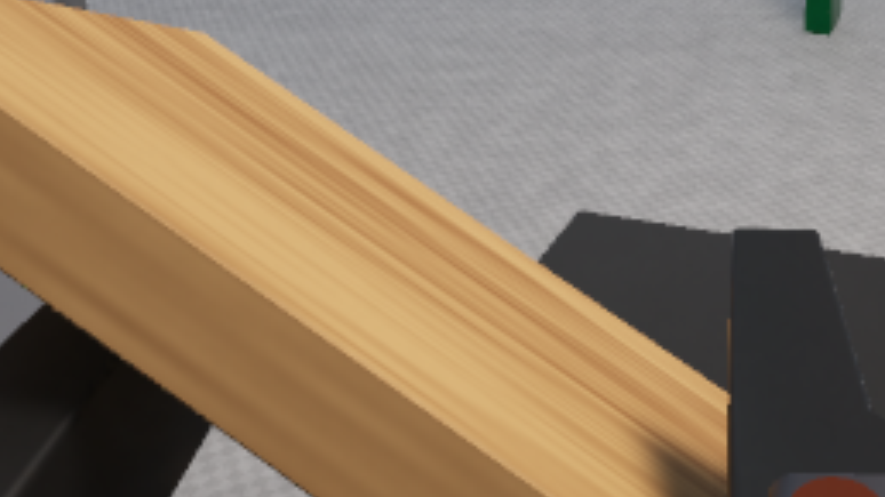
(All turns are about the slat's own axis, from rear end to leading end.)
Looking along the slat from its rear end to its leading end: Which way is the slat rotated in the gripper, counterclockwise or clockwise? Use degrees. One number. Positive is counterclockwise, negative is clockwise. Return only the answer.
-32
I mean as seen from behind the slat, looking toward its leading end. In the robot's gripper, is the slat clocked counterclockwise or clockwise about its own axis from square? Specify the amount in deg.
32° clockwise
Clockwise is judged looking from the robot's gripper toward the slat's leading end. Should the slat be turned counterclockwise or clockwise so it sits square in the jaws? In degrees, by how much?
32° counterclockwise
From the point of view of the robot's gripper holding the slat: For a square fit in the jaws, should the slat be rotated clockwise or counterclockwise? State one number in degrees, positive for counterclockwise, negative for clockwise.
32
